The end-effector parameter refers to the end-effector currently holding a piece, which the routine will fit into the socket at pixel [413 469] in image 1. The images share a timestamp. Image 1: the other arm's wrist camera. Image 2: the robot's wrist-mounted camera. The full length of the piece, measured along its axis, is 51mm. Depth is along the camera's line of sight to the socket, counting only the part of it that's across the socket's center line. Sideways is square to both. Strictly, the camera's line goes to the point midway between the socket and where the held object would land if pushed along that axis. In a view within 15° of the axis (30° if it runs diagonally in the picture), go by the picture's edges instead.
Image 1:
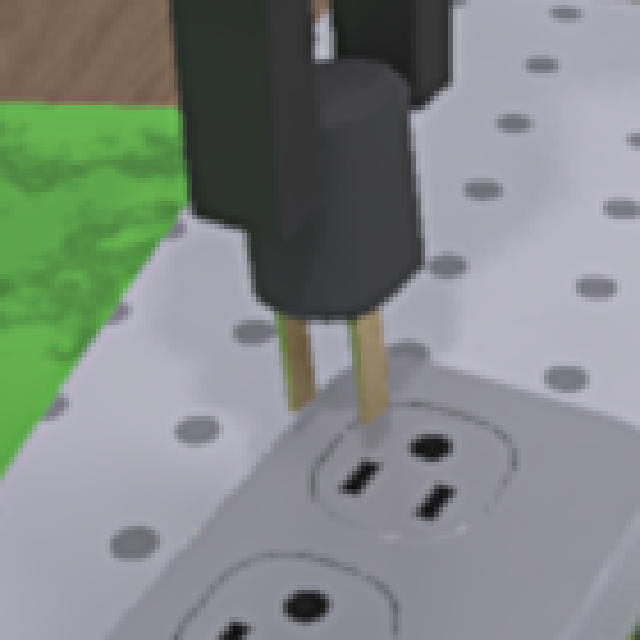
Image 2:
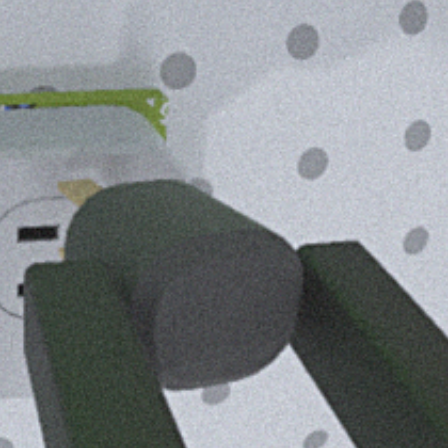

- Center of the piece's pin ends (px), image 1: (356, 396)
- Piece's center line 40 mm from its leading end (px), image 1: (324, 153)
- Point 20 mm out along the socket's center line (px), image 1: (410, 364)
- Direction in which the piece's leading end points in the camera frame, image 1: [0.08, 0.83, 0.55]
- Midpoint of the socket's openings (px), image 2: (63, 260)
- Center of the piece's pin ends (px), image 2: (99, 213)
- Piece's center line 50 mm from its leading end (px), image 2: (226, 317)
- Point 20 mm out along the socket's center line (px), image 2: (82, 314)
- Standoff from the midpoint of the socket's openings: 6 mm
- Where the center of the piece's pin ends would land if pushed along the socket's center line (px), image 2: (93, 200)
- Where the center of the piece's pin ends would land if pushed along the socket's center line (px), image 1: (357, 425)

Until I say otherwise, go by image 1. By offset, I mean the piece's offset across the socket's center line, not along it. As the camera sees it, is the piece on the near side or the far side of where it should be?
the far side

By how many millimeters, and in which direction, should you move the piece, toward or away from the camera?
11 mm toward the camera

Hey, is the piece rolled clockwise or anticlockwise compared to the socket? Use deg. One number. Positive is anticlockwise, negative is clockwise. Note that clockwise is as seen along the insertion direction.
0

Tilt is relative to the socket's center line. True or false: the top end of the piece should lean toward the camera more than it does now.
True

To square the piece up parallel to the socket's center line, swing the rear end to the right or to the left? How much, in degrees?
Right, 4 degrees

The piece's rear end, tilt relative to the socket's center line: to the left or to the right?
Left

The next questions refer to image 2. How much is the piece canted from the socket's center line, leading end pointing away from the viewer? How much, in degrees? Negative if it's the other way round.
6

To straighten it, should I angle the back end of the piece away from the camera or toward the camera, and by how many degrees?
Away from the camera, 6 degrees
